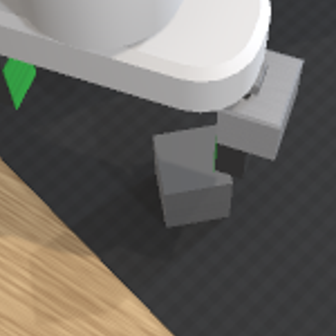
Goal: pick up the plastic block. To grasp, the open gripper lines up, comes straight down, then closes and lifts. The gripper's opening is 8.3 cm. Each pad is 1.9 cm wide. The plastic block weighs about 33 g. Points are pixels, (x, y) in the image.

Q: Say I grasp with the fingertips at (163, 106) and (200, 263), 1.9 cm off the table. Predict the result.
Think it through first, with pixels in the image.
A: Way in: clear.
The fingers overlap it by 2.0 cm from their tips.
Width at the pads: 2.9 cm
Once gripped, the pads press on it head-on.
Weight: about 33 g
Center of mass: (192, 177), 0.5 cm horizontally from the middle of where it's gripped
The pads can hold that.
Answer: It's held firmly, and lifts cleanly.
